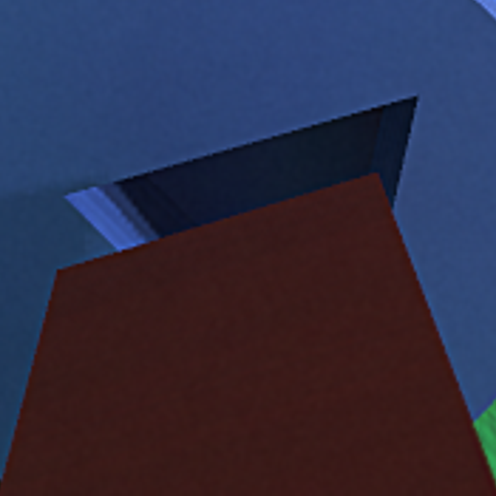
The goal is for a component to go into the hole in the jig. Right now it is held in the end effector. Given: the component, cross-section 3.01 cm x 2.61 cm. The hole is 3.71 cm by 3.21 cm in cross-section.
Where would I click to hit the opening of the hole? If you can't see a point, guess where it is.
(270, 251)
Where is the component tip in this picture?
(245, 311)
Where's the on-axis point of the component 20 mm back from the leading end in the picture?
(254, 439)
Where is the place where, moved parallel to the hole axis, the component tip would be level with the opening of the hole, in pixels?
(249, 258)
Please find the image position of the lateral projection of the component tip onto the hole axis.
(269, 302)
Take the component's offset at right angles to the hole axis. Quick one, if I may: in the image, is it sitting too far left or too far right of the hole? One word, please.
left
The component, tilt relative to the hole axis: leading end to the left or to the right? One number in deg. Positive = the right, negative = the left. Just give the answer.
-4
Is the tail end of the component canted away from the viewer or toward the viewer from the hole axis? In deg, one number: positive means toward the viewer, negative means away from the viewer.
-1
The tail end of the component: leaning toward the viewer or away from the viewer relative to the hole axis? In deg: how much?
Away, 1°
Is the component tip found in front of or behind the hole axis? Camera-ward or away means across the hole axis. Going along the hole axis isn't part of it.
Behind
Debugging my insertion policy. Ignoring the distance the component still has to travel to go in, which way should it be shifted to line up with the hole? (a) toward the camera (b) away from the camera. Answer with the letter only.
a
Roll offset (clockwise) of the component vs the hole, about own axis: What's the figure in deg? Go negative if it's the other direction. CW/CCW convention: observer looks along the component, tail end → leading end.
0
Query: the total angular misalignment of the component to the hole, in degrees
4°
